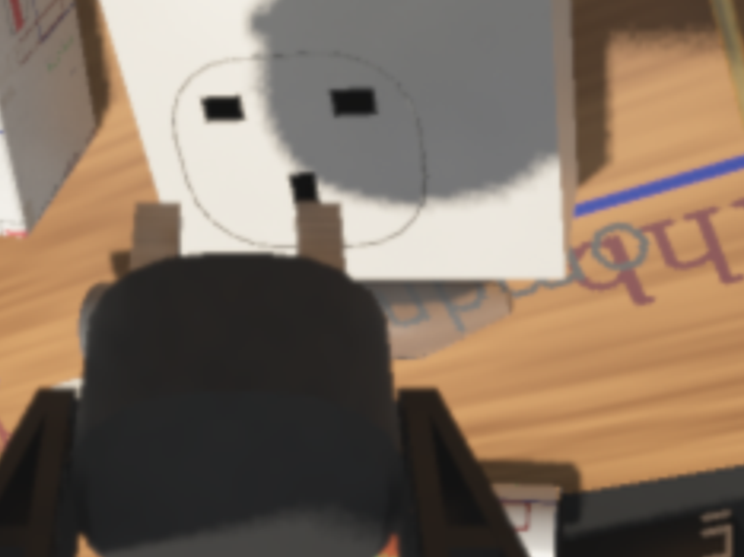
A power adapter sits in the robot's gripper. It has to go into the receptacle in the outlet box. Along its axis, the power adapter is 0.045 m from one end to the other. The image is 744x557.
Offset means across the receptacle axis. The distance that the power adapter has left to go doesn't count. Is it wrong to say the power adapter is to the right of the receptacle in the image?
Yes
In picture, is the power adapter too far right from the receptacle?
No
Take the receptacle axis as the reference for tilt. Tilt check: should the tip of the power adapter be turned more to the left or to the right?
right
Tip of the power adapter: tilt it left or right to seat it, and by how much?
Right by 16°
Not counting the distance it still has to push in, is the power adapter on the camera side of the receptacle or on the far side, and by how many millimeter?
On the camera side, 2.5 mm.
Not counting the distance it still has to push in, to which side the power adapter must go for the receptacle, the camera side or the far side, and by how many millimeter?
To the far side, 2.5 mm.
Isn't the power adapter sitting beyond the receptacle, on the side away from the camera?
No
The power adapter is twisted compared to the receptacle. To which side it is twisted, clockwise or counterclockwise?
Clockwise
